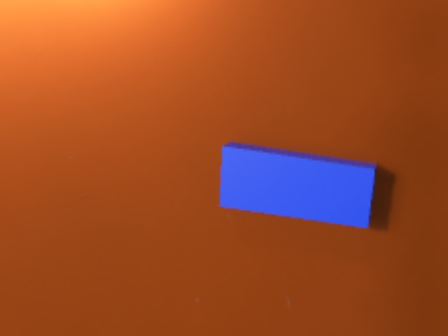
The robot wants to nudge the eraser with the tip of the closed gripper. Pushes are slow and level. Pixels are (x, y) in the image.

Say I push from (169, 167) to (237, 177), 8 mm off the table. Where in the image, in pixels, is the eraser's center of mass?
(299, 184)

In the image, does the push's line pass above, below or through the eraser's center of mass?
Through it

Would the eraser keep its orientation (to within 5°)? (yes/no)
yes
